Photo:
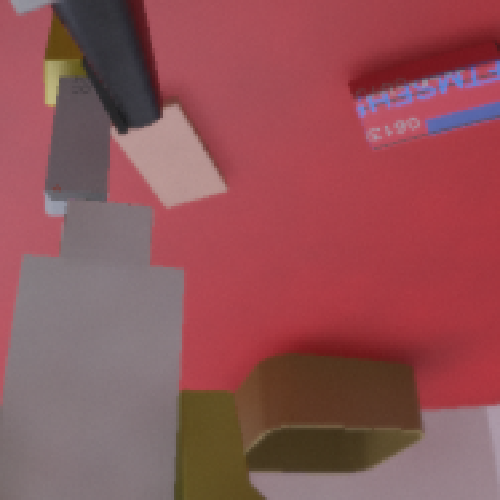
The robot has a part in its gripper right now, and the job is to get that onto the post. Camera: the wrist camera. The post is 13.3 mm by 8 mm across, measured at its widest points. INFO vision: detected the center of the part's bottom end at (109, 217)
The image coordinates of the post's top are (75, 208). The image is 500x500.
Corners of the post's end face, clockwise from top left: (51, 200), (99, 202), (99, 216), (52, 215)
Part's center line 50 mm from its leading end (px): (86, 448)
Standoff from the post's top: 1.2 mm
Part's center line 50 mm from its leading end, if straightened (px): (103, 443)
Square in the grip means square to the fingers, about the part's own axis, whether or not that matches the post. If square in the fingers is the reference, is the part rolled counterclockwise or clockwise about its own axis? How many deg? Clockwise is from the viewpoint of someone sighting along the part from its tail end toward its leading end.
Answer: 0°
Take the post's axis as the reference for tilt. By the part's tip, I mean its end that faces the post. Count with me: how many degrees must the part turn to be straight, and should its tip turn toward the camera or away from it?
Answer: 5 degrees, away from the camera.
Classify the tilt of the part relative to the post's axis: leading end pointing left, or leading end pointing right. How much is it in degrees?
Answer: Right, 3°
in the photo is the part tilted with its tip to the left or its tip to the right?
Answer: right
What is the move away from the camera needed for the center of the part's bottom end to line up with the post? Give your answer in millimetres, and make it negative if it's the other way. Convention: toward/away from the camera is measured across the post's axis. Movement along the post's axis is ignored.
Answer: -1.1
